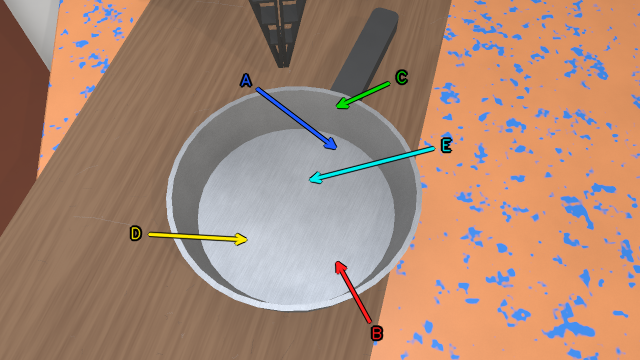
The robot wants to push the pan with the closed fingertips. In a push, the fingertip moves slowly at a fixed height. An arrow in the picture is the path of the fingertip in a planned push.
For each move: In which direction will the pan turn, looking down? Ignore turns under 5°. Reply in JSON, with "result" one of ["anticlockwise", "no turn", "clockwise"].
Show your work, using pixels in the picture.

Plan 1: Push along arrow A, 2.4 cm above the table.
Center of mass: (300, 196)
Path: (257, 89) to (334, 147)
Looking along the push, its line passes 4.1 cm left of the center of mass.
Pushing on the left turns it clockwise.
Answer: {"result": "clockwise"}
